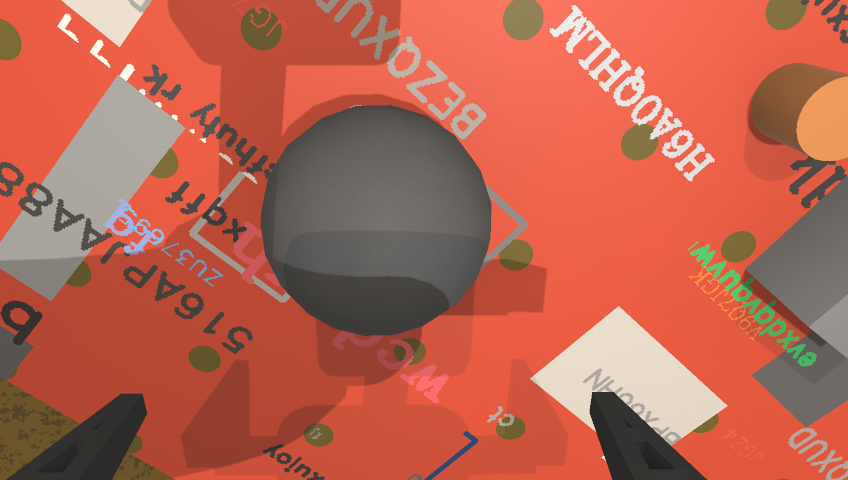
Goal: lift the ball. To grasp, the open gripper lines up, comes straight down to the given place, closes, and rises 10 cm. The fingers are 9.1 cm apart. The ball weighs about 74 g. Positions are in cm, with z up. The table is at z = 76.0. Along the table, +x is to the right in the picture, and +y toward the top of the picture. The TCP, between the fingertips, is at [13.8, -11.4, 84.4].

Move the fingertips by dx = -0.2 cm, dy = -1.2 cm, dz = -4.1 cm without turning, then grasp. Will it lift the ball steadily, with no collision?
No.

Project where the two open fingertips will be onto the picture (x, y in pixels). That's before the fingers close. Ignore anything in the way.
[206, 338] and [537, 337]

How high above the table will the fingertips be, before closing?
4.3 cm

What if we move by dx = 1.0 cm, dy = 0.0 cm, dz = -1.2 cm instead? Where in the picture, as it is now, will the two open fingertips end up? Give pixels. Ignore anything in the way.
[214, 367] and [622, 366]
